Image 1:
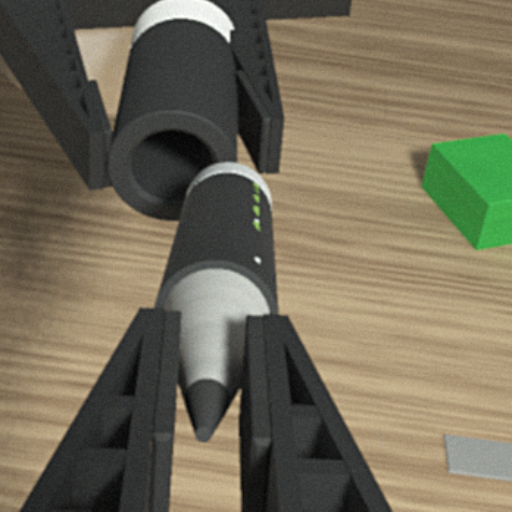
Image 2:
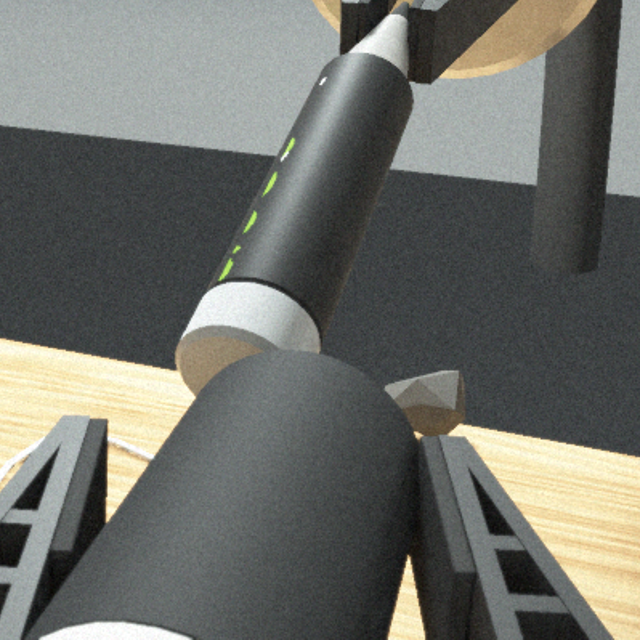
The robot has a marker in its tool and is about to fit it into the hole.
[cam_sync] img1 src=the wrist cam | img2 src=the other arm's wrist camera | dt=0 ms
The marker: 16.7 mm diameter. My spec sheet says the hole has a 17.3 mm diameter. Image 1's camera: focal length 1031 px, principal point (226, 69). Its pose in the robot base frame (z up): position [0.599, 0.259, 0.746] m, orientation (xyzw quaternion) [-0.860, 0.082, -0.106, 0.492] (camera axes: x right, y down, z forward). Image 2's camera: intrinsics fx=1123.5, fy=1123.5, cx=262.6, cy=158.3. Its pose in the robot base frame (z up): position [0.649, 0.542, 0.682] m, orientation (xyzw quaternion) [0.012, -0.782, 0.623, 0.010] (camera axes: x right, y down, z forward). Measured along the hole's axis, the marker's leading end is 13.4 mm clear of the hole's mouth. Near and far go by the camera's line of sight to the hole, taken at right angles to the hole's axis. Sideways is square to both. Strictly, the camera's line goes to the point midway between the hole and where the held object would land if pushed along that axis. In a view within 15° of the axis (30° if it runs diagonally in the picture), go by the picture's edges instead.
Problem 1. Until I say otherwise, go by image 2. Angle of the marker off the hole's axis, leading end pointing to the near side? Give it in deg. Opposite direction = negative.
-20
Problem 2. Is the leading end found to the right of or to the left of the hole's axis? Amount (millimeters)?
Left, 11 mm
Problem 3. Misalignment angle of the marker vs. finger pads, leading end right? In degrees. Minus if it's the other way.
-3
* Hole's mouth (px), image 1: (172, 168)
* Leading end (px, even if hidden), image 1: (228, 203)
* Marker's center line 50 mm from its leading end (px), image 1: (219, 283)
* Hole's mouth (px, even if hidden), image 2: (301, 462)
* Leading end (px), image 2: (235, 380)
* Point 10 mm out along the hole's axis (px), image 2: (320, 419)
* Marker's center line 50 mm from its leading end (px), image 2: (339, 150)
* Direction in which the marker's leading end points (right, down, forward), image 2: [-0.31, 0.57, -0.76]
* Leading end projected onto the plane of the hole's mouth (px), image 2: (201, 433)
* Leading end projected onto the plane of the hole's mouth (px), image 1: (228, 166)
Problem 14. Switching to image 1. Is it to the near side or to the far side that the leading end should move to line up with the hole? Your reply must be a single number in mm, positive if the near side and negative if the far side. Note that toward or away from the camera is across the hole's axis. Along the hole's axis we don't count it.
-1
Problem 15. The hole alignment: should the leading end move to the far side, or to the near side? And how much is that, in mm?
Far side, 1 mm
